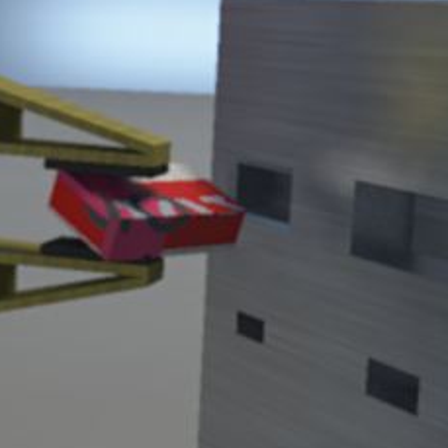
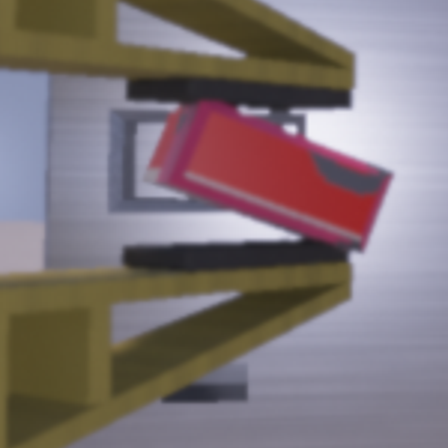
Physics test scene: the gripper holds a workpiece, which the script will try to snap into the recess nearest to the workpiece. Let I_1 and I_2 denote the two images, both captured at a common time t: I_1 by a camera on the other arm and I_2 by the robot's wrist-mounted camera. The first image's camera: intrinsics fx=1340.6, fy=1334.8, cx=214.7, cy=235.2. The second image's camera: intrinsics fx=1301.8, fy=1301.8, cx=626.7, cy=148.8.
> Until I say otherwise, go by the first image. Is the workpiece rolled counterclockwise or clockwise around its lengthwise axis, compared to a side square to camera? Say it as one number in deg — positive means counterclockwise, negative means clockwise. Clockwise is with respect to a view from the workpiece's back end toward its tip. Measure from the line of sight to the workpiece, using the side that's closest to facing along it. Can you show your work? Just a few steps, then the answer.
Across its tip, its midline runs from [208, 220] to [217, 191]
Square to the camera, that would run from [213, 222] to [211, 189]
So it's rolled about 31° clockwise
Answer: -31

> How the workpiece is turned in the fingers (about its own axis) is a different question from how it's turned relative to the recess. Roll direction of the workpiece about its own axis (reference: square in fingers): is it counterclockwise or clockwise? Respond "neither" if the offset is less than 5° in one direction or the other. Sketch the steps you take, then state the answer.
Across its tip, its midline runs from [208, 220] to [217, 191]
Square in the fingers, that would run from [211, 222] to [213, 189]
So it's rolled about 20° clockwise
Answer: clockwise

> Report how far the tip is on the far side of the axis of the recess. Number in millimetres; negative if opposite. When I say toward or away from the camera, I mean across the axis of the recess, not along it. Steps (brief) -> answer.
Tip at [212, 205], recess at [257, 193]
Gap along the axis ≈ 9.8 mm
Pushed straight in, it lands at [268, 203]
Its miss has a component of 10.6 px closer to the camera
Scale that way ≈ 3.6 px/mm
Offset = 10.6 / 3.6 = 2.9 mm
Answer: -2.9

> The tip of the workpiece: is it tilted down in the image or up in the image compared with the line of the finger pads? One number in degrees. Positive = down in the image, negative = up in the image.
0

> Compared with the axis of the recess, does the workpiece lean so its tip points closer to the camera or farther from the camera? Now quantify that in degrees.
11° farther

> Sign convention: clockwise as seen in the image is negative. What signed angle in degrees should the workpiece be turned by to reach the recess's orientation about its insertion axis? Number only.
20

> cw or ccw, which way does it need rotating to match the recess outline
ccw
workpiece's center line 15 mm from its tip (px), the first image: [132, 210]
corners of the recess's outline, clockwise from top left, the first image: [231, 162], [288, 175], [285, 225], [229, 209]
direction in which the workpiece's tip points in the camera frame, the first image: [0.74, -0.06, 0.67]
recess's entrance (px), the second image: [209, 162]
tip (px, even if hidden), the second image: [238, 176]
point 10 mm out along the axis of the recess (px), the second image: [200, 162]
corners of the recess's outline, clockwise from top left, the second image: [121, 120], [295, 124], [293, 202], [120, 200]
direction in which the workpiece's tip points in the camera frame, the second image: [-0.42, 0.02, 0.91]
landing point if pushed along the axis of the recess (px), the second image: [243, 174]
